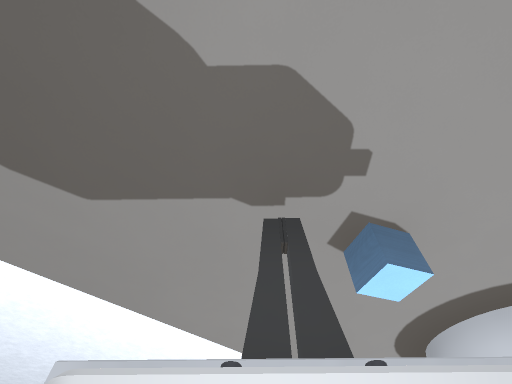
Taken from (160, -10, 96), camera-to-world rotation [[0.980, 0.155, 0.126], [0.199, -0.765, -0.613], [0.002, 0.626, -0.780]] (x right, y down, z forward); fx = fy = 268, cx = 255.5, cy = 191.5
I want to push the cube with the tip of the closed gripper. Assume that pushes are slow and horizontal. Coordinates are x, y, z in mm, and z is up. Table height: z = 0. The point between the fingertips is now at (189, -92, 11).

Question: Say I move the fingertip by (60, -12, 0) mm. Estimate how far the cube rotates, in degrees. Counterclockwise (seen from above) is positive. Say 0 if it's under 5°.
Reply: -47

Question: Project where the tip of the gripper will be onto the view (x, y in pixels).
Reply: (391, 255)

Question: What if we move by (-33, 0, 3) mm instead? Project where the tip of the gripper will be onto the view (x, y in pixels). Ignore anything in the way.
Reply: (207, 216)

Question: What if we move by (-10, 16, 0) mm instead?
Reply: (267, 192)
